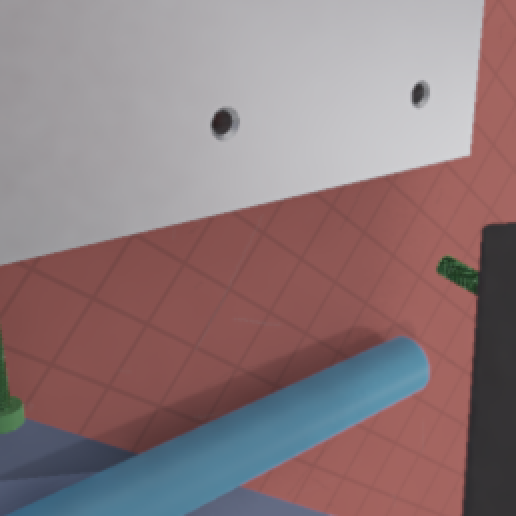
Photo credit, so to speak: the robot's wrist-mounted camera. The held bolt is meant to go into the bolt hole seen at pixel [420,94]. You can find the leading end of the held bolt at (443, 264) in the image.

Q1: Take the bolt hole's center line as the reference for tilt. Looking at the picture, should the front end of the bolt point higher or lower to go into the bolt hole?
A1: lower
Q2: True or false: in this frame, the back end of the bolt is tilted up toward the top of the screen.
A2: False
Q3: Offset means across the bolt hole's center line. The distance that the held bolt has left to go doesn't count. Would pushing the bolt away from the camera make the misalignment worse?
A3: No
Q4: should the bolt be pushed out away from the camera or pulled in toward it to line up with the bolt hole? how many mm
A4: pushed out away from the camera, 27 mm
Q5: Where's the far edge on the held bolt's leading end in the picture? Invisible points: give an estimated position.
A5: (449, 265)
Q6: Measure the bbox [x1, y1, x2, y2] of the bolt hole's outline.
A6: [413, 84, 427, 104]
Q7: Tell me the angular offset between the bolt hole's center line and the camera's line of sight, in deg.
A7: 50
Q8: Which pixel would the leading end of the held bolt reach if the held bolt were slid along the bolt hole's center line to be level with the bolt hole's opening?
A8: (261, 189)
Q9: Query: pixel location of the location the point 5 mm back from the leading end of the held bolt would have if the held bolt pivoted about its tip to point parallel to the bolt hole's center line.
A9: (472, 276)
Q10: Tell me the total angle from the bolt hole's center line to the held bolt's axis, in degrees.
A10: 8
